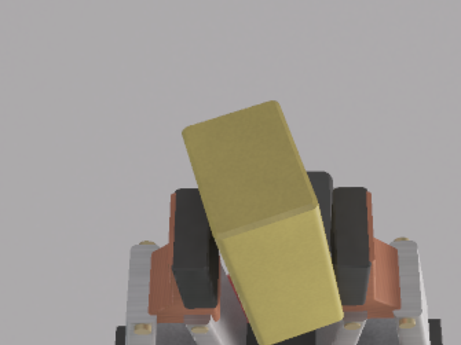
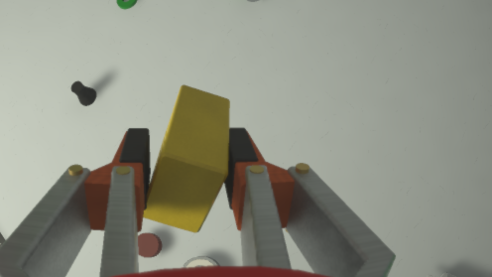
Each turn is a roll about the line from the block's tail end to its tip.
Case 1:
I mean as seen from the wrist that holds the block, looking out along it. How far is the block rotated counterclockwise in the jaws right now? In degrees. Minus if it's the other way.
-16.0
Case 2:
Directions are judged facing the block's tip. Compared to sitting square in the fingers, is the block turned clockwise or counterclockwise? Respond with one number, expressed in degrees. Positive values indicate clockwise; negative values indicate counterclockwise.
-16.0
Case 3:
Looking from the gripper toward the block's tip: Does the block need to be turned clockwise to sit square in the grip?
No
